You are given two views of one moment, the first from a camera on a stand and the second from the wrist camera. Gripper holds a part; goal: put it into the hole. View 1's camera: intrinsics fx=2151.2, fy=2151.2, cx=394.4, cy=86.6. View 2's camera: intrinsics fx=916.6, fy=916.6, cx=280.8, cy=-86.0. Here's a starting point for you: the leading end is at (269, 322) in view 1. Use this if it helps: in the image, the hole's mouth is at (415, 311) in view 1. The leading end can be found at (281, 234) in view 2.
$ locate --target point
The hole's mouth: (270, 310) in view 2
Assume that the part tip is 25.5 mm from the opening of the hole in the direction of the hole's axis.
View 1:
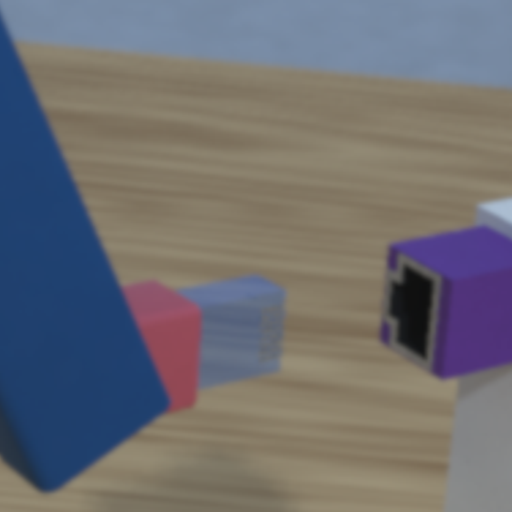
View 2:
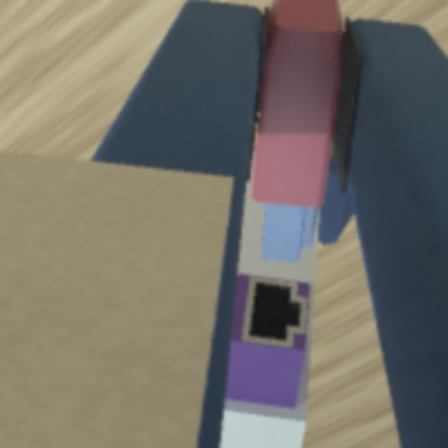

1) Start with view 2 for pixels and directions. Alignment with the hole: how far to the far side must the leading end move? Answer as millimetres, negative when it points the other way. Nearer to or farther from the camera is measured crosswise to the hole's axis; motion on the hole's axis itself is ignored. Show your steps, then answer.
View 2: leading end at (281, 234), hole at (270, 310)
View 1: leading end at (269, 322), hole at (415, 311)
Let g be the gap along the axis, d the offset away from view 2's camera, and s the offset to the right in view 2
s ≈ 0.0 mm
In view 2 it looks 12.6 mm out along the axis: 0.6 g + 0.8 d = 12.6
In view 1 it looks -2.9 mm across the axis (down is positive): 0.86 d - 0.52 s = -2.9
Solving: g = 25.5 mm, d = -3.4 mm
Answer: 3.4
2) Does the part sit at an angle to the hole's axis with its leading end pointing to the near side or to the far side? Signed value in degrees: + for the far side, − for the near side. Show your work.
Leading end at (281, 234)
50 mm back along its center line: (307, 8)
If it were straight, that would be at (314, 6)
The difference has a component of 2.5 px to the near side
At about 3.85 px/mm, that's 2.5 / 3.85 = 0.6 mm
Its back end leans asin(0.6 / 50) = 1° that way, so its leading end points to the far side
Answer: 1
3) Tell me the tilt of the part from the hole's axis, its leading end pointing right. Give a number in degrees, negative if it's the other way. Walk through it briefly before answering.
Leading end at (281, 234)
50 mm back along its center line: (307, 8)
If it were straight, that would be at (314, 6)
The difference has a component of 6.5 px left
At about 6.64 px/mm, that's 6.5 / 6.64 = 1.0 mm
Its back end leans asin(1.0 / 50) = 1° that way, so its leading end points right
Answer: 1
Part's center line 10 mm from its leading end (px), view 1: (207, 335)
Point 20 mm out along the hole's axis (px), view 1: (300, 337)
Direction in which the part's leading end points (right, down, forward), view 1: [0.77, -0.11, 0.62]
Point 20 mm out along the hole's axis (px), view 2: (280, 240)
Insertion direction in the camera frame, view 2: [-0.10, 0.86, 0.50]
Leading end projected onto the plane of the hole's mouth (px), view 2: (268, 326)
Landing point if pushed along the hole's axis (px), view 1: (417, 289)
